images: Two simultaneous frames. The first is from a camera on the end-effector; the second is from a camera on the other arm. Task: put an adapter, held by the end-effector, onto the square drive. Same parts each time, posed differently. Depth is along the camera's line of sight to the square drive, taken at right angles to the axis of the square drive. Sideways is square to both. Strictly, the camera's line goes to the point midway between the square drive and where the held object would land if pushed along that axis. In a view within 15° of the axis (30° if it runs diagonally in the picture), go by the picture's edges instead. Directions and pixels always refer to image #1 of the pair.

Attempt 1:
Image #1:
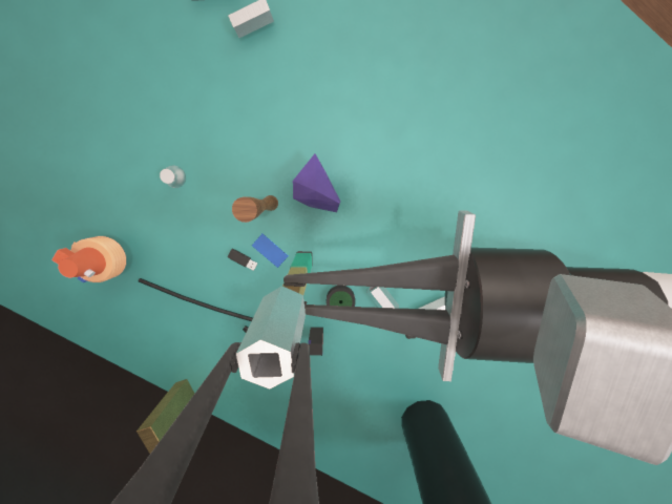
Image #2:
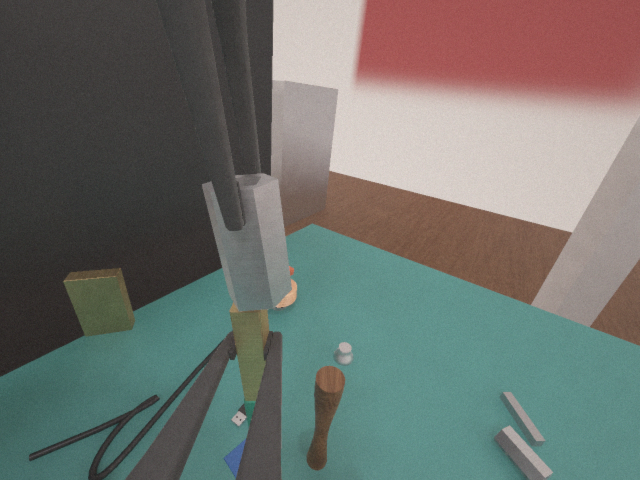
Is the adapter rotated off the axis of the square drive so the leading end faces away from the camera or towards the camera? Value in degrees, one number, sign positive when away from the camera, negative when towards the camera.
-4

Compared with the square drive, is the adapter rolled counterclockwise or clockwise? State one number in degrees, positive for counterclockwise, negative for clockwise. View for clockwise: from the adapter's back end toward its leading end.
3

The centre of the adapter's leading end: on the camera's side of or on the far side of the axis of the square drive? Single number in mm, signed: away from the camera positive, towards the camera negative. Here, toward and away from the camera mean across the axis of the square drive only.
-5

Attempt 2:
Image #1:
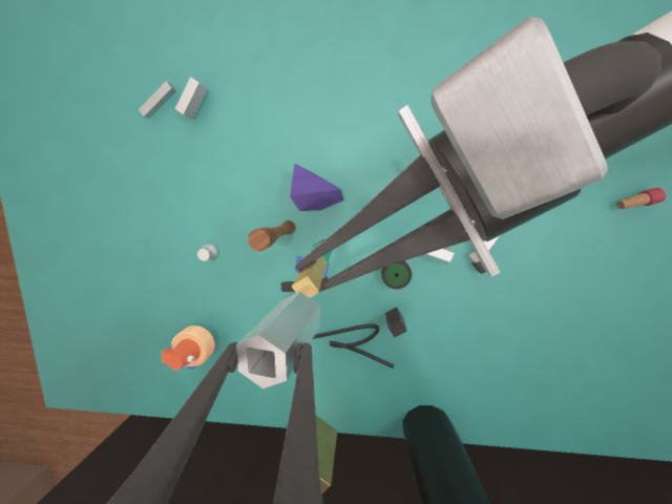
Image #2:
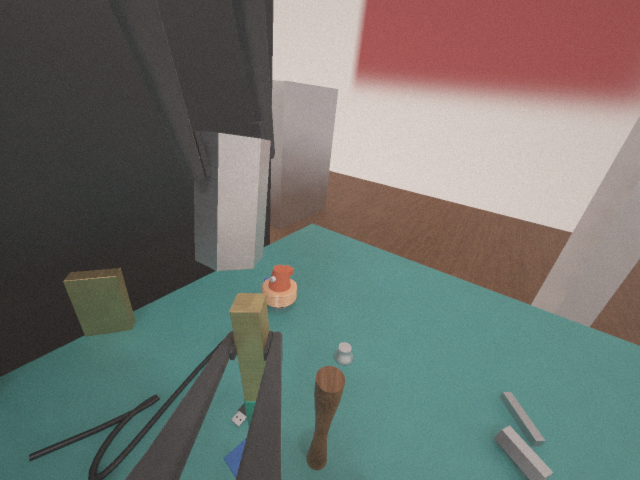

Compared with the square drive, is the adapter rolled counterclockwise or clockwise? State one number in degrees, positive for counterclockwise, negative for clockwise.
-34

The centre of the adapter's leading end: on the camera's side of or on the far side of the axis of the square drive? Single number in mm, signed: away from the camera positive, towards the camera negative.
5
